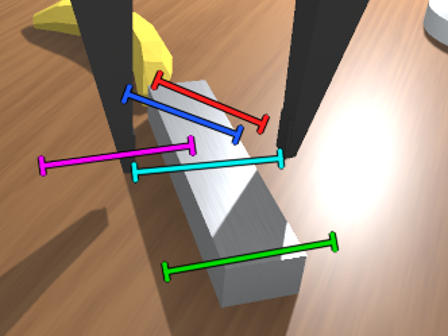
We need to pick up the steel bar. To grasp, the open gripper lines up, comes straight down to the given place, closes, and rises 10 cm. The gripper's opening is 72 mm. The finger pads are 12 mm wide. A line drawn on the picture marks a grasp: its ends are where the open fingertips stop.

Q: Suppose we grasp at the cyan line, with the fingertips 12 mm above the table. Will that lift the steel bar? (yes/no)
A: yes
